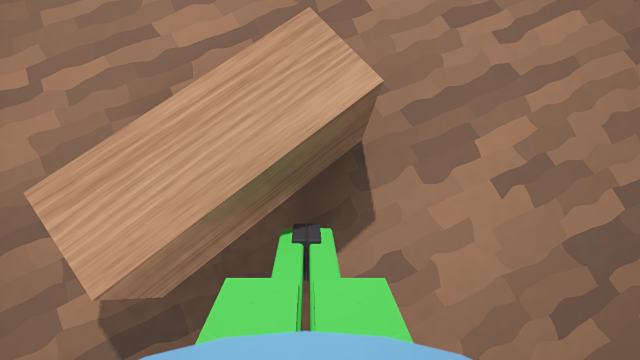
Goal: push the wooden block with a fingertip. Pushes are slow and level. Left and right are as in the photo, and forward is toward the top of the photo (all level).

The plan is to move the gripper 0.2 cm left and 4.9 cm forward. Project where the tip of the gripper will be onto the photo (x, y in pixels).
[303, 132]

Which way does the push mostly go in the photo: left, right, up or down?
up

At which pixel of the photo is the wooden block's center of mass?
[232, 160]

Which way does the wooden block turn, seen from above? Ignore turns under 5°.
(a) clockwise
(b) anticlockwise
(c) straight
b

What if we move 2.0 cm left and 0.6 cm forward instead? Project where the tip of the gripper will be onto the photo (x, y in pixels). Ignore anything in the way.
[257, 226]

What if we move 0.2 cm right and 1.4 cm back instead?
[310, 278]
